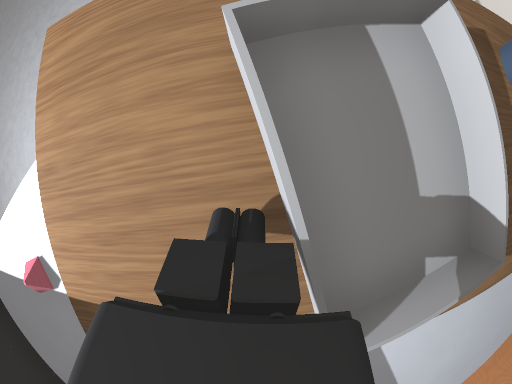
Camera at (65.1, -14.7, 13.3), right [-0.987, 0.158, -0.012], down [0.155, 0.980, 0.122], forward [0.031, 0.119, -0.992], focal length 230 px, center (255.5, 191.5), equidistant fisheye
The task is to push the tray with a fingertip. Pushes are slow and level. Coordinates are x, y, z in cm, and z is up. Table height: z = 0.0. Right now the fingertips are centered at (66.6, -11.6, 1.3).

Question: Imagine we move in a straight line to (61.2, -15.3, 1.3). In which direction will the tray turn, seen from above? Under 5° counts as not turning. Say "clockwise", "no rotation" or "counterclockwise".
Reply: clockwise
